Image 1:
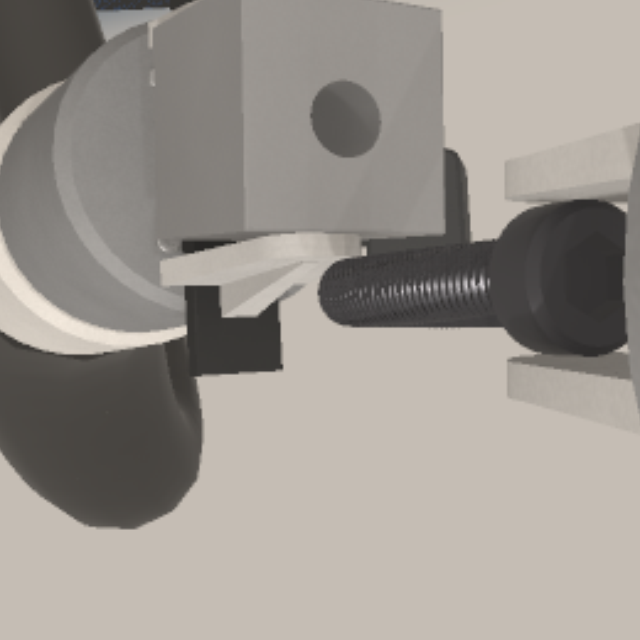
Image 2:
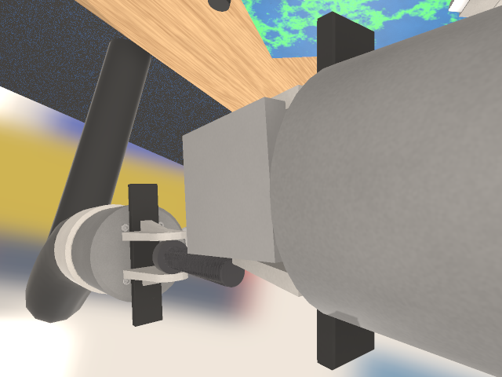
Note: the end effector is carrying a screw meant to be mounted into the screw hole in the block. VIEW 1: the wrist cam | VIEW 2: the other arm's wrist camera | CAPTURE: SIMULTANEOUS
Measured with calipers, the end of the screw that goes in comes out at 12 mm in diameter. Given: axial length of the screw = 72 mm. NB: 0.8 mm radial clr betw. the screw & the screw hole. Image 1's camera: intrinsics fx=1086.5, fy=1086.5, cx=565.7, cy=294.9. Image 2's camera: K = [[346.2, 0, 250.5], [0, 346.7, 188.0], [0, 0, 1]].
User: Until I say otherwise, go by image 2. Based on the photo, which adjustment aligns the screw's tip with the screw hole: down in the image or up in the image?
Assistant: Up
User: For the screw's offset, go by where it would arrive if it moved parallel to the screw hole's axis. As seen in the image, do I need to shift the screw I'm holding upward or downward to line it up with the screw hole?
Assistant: upward
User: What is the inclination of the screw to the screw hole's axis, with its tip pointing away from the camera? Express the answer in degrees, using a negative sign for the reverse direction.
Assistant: -3
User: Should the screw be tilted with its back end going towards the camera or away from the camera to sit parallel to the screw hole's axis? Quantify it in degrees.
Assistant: Towards, 3 degrees
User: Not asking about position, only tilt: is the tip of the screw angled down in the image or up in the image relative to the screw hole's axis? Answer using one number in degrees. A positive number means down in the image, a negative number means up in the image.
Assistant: +2
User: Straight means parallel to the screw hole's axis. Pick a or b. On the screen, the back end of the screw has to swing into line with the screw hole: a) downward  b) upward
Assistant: a
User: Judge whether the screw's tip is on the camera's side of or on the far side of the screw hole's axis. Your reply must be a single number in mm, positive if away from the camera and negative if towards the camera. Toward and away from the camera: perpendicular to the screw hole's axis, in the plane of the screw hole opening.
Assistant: +5
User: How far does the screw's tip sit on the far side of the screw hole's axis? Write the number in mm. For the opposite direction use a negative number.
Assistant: +5
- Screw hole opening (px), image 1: [346, 119]
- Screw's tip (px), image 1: [349, 292]
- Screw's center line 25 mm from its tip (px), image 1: [414, 288]
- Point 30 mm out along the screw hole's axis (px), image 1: [435, 95]
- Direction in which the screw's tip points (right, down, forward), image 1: [-0.56, 0.02, 0.82]
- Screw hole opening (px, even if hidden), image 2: [231, 196]
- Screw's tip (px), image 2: [233, 272]
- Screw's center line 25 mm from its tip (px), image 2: [205, 265]
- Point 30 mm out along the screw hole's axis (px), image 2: [194, 201]
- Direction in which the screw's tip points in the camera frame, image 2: [0.56, -0.06, -0.82]
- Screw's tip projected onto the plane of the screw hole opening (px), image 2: [240, 274]
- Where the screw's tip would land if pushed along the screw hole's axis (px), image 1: [335, 292]
